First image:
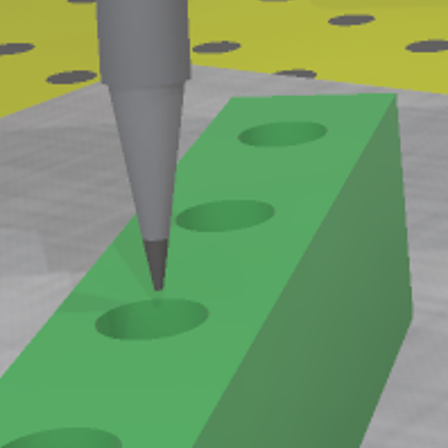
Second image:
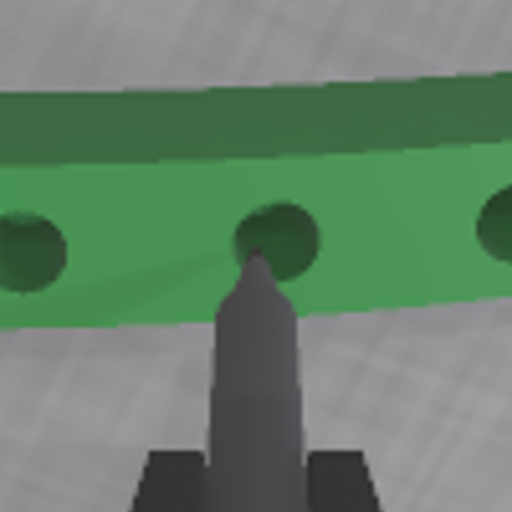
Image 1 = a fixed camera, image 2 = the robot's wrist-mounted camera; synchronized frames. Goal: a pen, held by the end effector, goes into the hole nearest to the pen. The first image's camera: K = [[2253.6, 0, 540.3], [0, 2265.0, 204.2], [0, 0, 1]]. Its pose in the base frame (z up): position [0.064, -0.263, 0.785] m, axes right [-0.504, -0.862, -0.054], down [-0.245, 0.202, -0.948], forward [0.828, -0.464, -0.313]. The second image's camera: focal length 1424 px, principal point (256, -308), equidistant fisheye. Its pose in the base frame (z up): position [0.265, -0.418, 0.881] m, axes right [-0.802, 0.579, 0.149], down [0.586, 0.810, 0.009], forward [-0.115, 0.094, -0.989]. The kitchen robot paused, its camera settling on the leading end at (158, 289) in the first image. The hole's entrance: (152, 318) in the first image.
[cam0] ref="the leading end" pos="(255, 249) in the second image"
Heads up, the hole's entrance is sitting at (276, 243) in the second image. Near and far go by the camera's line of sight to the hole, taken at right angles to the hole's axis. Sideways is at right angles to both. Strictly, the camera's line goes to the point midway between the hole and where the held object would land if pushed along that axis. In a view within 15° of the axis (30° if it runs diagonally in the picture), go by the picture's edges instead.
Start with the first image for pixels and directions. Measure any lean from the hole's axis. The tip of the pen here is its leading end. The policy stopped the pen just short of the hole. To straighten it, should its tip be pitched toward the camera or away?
Its tip should be pitched away from the camera.
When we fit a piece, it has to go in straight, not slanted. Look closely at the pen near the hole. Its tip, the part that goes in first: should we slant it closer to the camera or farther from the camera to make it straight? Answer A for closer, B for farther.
B
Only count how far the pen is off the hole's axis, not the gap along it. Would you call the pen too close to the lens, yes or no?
No
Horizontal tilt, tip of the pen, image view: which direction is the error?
Left
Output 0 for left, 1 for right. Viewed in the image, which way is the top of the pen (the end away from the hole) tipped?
1
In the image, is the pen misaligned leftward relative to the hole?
No
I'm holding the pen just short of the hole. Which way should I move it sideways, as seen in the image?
Left.
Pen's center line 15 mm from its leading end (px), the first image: (150, 153)
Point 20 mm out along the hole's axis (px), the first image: (131, 142)
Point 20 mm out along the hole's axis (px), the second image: (302, 302)
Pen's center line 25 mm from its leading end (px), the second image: (255, 327)
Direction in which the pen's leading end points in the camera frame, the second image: [0.00, 0.00, 1.00]
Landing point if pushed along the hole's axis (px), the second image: (253, 243)
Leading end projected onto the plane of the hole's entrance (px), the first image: (160, 308)
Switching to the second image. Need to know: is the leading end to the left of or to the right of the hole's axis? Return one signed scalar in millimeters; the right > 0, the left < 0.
-2.9
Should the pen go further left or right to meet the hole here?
right
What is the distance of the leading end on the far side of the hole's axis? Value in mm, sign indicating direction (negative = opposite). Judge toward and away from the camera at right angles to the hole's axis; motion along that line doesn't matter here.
-1.2
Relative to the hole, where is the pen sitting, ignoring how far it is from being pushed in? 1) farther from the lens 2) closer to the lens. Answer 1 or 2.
2
